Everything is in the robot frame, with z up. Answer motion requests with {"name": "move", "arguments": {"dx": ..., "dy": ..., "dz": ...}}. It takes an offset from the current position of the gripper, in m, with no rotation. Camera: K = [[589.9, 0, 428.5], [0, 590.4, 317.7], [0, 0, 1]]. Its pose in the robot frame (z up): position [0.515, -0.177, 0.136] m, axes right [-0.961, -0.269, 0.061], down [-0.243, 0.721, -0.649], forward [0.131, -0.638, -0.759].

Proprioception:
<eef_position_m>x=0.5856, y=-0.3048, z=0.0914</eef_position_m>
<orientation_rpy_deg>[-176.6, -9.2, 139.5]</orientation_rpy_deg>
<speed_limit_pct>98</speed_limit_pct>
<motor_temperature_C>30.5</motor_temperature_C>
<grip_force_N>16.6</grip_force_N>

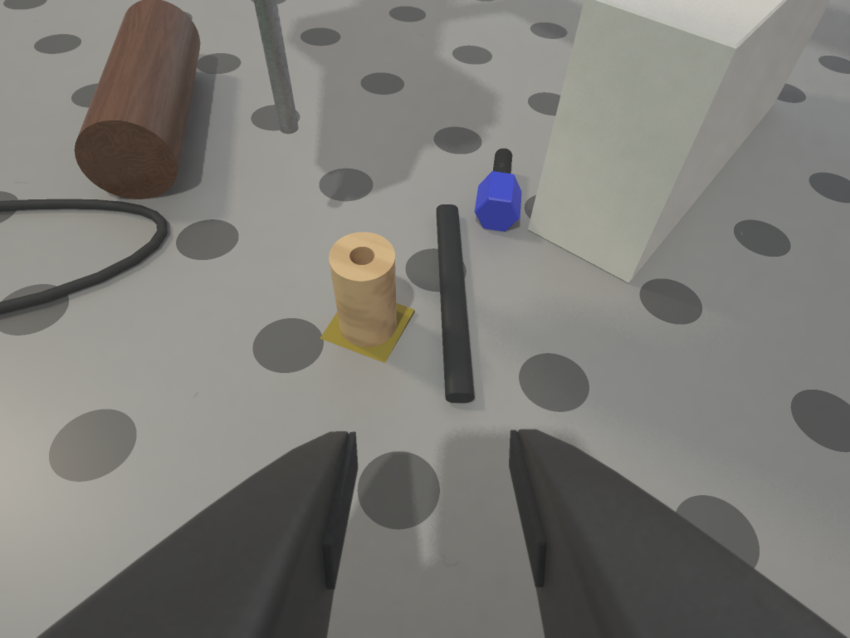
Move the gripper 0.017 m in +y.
{"name": "move", "arguments": {"dx": 0.0000, "dy": 0.0170, "dz": 0.0000}}
